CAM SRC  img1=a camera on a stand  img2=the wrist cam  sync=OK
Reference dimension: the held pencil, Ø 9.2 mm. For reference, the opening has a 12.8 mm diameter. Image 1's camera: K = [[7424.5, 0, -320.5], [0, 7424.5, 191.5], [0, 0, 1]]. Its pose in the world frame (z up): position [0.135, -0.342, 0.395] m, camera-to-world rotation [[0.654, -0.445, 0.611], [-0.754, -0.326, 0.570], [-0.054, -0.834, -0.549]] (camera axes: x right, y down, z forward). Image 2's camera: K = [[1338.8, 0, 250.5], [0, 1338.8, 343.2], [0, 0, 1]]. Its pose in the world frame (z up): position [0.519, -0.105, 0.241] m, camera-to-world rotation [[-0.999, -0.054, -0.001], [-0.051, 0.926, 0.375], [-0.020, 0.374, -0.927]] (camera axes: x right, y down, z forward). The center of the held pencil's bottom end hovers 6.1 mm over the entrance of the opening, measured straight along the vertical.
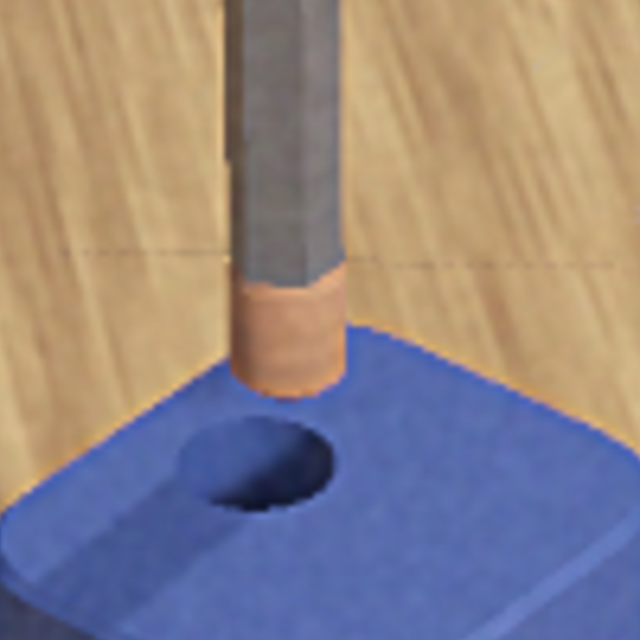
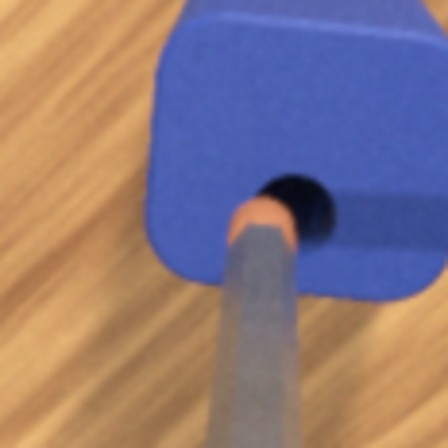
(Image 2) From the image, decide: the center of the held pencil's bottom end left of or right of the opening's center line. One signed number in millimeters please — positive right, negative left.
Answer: -4.5

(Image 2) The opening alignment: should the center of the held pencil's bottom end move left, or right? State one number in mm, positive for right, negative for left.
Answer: 4.5
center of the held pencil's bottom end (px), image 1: [287, 373]
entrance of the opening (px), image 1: [256, 463]
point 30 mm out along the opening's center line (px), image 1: [251, 145]
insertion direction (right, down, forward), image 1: [0.05, 0.83, 0.55]
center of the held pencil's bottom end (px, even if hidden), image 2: [261, 228]
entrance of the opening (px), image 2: [293, 216]
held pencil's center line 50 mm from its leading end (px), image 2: [257, 366]
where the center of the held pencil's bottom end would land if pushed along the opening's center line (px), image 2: [262, 216]
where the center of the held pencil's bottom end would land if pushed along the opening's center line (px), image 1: [288, 435]
